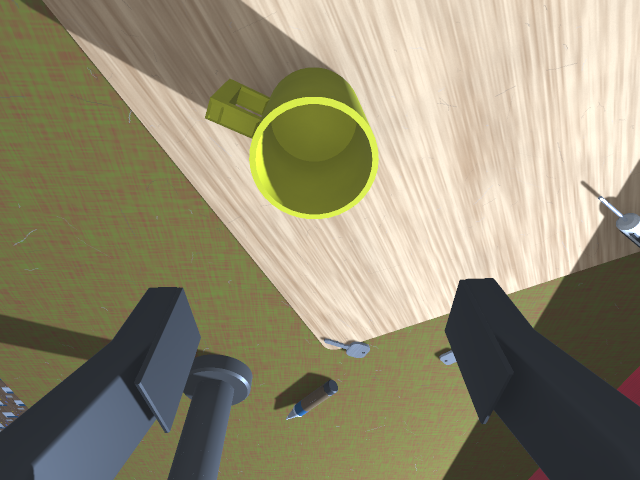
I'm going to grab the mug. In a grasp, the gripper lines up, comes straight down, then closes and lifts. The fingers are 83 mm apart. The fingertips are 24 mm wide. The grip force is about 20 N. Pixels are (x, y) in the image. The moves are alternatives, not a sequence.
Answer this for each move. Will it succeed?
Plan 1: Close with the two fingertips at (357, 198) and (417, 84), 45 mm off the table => No.
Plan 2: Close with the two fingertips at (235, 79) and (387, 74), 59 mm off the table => No.
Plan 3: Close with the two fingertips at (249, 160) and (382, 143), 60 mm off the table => Yes.
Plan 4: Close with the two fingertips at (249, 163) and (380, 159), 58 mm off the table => Yes.
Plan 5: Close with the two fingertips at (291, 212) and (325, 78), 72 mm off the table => Yes.
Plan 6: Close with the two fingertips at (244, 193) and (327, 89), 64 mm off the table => No.
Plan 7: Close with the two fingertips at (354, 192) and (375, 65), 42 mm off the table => No.
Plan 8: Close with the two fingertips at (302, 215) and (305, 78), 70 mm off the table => Yes.
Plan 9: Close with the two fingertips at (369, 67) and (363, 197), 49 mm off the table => No.
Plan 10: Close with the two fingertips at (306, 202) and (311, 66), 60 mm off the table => Yes.
